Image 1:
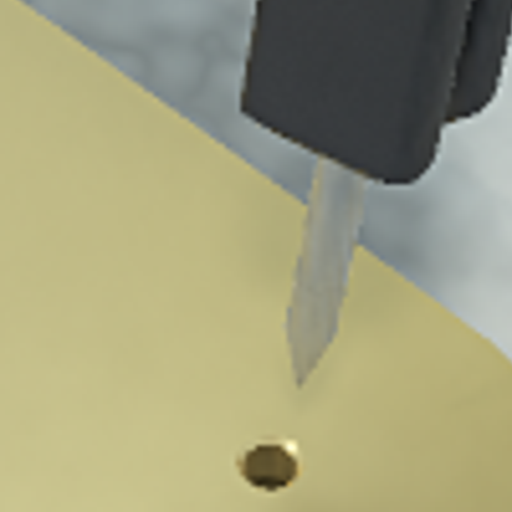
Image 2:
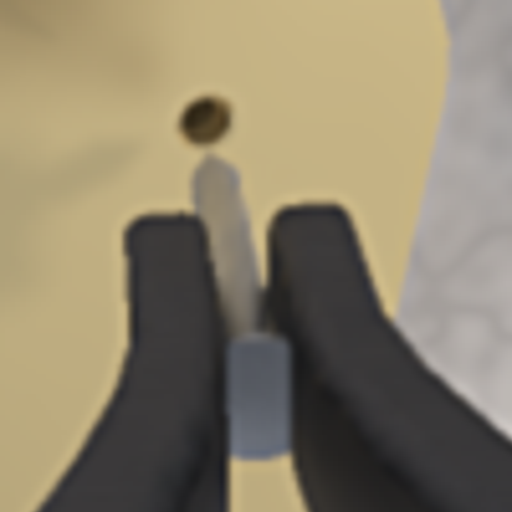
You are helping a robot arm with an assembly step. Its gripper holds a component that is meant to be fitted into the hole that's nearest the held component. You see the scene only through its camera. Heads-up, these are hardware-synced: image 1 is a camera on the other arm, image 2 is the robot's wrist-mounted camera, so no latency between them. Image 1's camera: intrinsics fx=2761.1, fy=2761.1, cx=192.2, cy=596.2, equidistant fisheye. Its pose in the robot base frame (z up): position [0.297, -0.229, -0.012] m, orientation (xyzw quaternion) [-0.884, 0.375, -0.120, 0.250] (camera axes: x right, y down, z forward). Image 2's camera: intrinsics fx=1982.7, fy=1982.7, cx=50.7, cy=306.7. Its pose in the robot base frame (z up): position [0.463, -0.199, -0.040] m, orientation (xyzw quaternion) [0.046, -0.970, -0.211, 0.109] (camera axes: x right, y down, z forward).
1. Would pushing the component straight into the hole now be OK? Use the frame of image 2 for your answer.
Not yet. Swing the component's rear end 11 degrees right, pivoting on its tip. Move the component 2.4 mm right and 0.7 mm toward the bottom of the picture. Then slide it straight in.
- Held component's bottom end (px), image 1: [299, 384]
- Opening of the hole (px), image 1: [270, 462]
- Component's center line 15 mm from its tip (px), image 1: [326, 253]
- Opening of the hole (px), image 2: [207, 124]
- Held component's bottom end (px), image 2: [209, 154]
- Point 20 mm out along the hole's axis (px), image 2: [268, 203]
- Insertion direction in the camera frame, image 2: [-0.19, -0.42, 0.89]
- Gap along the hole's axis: 9.5 mm
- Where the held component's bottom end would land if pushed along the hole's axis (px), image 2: [182, 118]
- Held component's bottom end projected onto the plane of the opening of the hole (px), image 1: [292, 448]
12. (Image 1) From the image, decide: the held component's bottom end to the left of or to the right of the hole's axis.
Right
